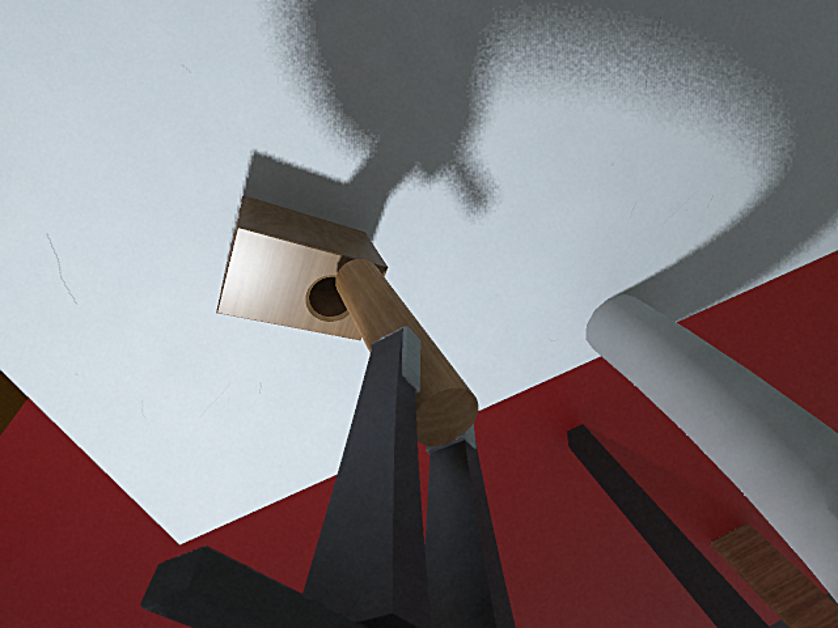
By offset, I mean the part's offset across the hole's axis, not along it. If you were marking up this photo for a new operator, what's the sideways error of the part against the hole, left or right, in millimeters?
Right, 15.8 mm
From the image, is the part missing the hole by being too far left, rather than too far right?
No
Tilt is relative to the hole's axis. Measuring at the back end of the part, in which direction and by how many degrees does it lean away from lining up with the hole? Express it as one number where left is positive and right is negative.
-4°
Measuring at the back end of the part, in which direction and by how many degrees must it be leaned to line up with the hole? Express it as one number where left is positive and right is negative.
+4°
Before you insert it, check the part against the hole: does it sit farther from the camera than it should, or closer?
Closer
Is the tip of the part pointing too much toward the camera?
Yes
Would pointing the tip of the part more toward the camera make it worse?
Yes
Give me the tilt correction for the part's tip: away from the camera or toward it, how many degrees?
Away from the camera, 3°
